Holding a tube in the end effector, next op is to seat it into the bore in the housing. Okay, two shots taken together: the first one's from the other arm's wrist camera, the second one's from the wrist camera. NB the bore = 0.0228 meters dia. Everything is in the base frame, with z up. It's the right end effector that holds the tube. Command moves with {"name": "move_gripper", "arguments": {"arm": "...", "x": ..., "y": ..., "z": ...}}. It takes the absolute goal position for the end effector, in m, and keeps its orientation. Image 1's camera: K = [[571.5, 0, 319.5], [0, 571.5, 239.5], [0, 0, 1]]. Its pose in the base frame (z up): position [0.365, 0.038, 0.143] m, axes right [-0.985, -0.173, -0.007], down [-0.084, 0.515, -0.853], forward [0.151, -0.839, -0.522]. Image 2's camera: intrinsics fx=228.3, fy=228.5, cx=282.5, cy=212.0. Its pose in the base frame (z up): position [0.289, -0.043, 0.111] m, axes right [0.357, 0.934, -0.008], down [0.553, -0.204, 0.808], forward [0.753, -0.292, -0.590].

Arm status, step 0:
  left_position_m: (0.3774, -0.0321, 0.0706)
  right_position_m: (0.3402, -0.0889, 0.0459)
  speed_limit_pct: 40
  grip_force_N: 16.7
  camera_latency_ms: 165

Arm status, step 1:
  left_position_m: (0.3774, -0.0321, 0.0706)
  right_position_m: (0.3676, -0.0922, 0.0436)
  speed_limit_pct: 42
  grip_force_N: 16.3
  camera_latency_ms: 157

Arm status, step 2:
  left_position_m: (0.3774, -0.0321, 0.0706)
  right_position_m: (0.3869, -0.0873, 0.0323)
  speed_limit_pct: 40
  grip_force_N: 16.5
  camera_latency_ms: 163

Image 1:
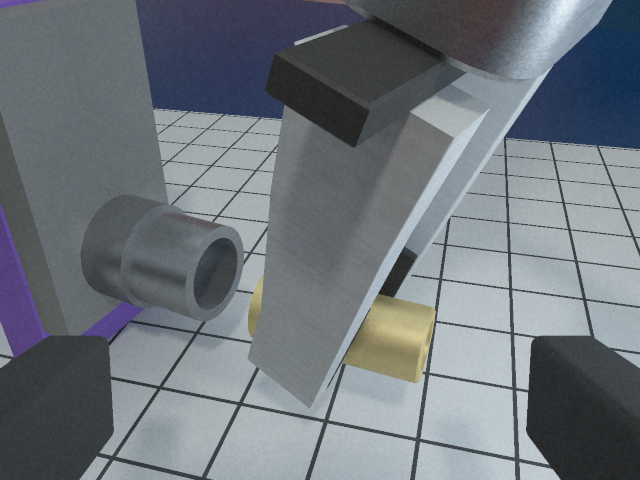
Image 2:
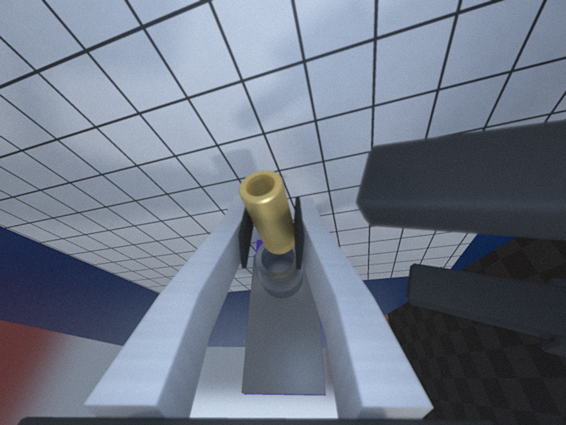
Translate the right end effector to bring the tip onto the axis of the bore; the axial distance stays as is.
{"name": "move_gripper", "arguments": {"arm": "right", "x": 0.3860, "y": -0.0904, "z": 0.0353}}
